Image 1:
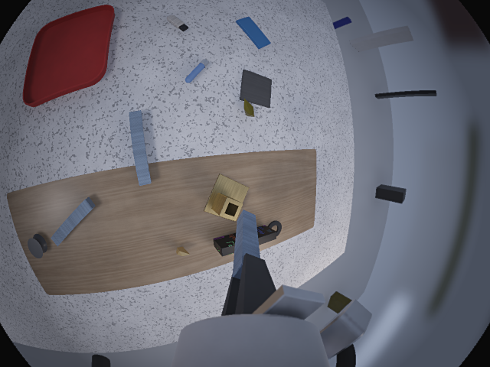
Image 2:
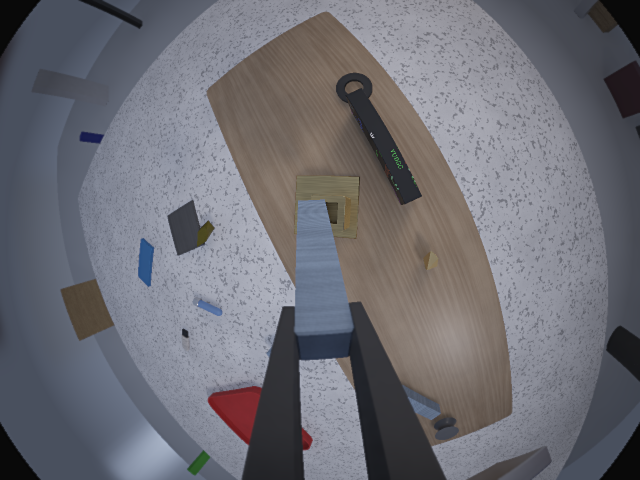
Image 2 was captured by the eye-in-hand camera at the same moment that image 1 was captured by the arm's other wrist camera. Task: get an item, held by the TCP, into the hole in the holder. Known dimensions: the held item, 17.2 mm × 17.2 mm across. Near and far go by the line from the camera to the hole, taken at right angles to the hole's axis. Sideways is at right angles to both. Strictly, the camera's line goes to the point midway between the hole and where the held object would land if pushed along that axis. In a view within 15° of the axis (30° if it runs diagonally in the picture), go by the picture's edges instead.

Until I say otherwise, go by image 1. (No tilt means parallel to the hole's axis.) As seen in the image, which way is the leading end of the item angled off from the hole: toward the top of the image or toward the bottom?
top

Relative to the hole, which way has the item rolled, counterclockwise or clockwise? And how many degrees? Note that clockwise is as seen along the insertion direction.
counterclockwise, 1 degree

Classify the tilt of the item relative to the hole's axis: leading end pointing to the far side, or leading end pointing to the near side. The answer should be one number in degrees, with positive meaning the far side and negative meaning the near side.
20

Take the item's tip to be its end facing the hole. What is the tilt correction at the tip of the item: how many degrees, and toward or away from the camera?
20° toward the camera
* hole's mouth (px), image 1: (231, 209)
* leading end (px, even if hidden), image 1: (246, 217)
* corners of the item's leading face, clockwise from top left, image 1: (243, 209), (254, 215), (248, 224), (238, 219)
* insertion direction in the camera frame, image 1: [-0.49, -0.15, 0.86]
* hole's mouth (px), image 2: (327, 212)
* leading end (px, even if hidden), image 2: (311, 211)
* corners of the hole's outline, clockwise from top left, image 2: (317, 201), (338, 202), (336, 224), (316, 222)
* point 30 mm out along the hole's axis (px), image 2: (317, 213)
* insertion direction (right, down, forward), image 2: [0.26, -0.13, 0.96]

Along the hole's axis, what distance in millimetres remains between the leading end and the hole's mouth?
Can't tell exactly from this far: probably 35 to 62 mm. A closer look would help.
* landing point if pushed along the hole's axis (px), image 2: (325, 211)
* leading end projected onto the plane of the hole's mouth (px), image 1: (232, 209)
